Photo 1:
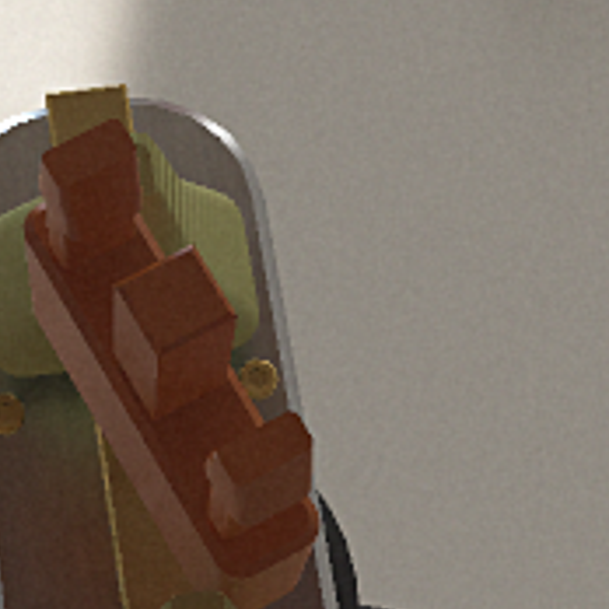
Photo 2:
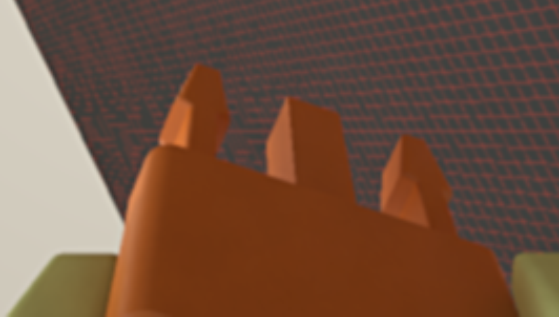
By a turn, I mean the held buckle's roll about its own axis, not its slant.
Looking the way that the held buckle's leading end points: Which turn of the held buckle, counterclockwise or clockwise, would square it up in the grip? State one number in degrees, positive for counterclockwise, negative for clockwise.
21

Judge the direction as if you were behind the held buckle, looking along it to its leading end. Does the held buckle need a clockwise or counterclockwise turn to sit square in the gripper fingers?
Counterclockwise

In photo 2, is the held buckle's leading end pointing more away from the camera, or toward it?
Away

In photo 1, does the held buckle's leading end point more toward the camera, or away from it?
Toward

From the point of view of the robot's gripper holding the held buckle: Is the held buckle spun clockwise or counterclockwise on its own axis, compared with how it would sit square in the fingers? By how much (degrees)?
21 degrees clockwise
